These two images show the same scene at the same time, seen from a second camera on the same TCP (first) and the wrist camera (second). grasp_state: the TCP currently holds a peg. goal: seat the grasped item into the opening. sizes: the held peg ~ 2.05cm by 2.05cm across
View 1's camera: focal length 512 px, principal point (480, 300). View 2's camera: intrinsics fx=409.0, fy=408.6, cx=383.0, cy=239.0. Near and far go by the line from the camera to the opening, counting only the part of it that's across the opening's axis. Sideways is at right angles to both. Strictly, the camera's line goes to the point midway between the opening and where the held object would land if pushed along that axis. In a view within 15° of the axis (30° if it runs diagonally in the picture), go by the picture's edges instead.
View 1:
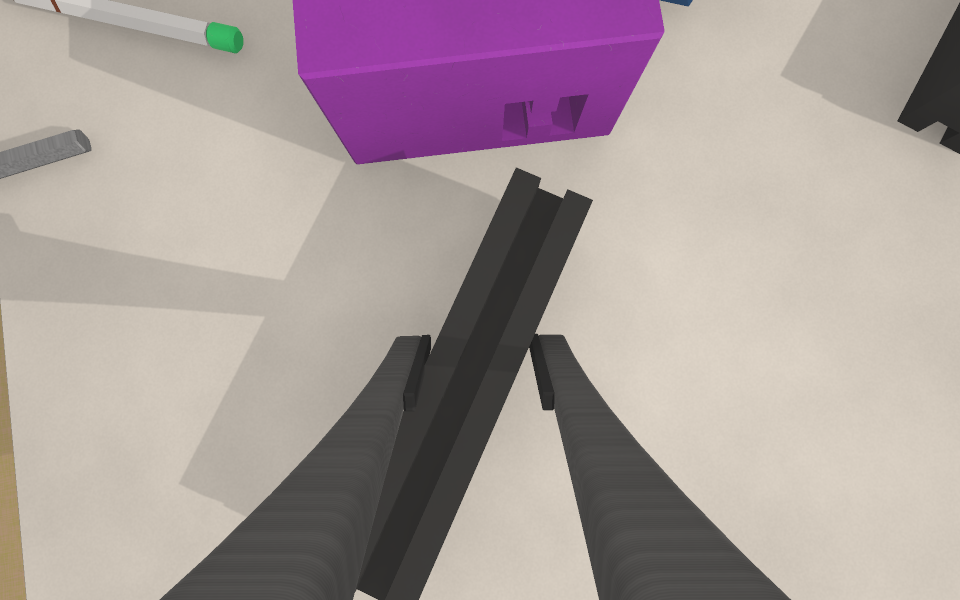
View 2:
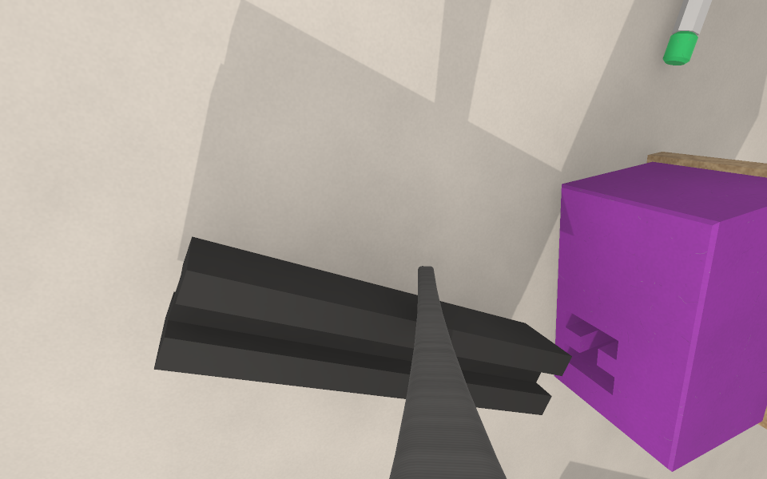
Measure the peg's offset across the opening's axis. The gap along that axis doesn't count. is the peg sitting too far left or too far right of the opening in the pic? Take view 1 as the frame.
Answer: too far left
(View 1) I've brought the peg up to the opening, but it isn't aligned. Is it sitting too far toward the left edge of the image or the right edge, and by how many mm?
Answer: The left edge, 1.1 mm
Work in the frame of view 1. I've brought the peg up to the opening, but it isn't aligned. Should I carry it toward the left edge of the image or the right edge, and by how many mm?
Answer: The right edge, 1.1 mm
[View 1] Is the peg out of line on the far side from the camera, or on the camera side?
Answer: On the far side from the camera, 1.6 mm.
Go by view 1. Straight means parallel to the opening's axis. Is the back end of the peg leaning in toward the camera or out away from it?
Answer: toward
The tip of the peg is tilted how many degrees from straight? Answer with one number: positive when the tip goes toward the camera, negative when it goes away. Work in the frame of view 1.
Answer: -6°
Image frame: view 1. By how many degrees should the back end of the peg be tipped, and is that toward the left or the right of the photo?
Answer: 30°, toward the right.
